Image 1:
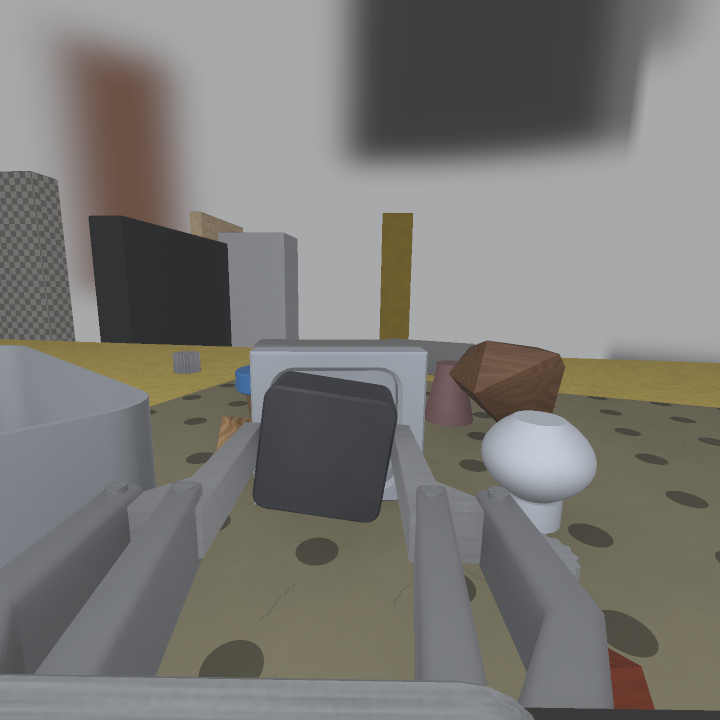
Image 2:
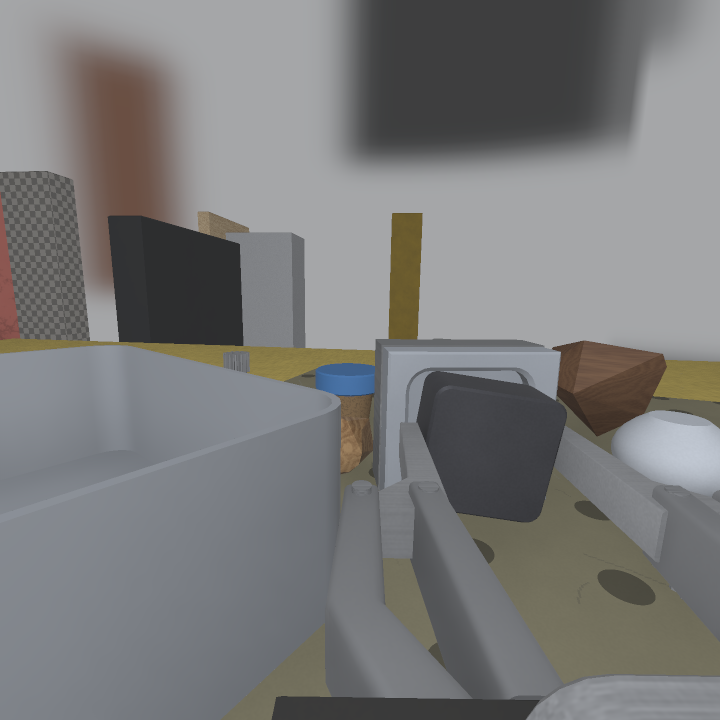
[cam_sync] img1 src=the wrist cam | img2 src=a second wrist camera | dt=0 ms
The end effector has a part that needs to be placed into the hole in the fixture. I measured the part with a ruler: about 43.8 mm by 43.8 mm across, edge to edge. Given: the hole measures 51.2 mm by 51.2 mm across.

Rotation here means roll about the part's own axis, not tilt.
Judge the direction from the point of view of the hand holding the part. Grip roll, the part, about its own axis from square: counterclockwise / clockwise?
clockwise
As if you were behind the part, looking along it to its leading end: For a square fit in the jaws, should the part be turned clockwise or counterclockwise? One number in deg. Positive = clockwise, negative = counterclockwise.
-8
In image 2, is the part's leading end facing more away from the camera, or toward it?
away
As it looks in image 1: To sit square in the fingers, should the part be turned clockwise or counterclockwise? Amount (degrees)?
counterclockwise, 8 degrees
